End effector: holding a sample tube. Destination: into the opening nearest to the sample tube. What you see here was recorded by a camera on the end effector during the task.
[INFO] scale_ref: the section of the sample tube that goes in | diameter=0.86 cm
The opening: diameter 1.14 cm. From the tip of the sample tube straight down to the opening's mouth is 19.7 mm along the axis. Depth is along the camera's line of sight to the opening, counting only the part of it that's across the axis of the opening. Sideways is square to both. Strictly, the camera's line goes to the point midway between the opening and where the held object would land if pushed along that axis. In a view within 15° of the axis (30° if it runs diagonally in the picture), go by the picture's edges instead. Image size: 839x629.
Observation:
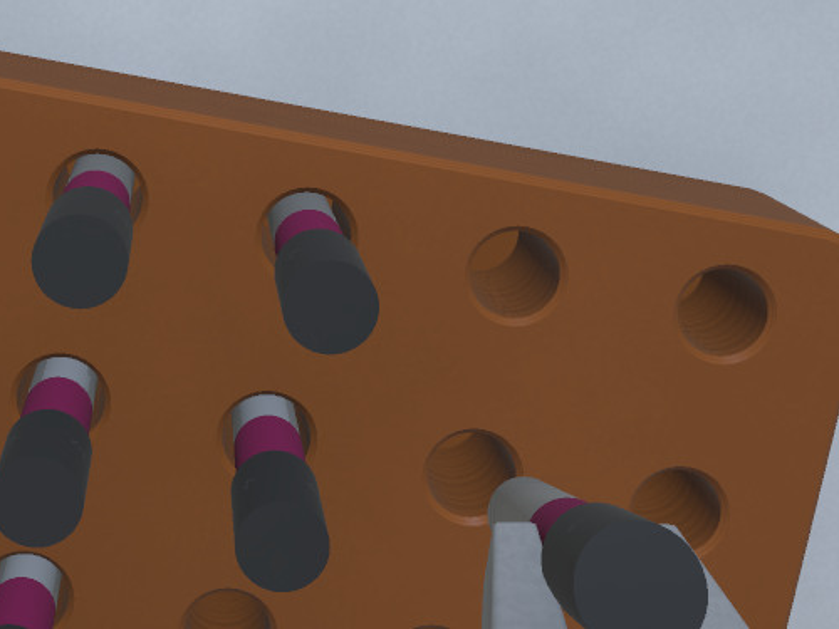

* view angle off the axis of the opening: 26 deg
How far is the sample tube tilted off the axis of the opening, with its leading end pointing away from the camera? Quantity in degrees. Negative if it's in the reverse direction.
+19
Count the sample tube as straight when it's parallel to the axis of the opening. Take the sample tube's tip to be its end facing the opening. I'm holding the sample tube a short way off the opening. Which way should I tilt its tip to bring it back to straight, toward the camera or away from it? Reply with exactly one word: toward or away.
toward
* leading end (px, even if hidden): x=524, y=515
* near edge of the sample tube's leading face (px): x=506, y=483
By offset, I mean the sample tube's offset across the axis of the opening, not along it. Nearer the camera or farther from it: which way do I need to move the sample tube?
Farther from it.
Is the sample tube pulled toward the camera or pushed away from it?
pulled
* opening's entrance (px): x=472, y=477
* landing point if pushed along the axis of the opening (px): x=486, y=445
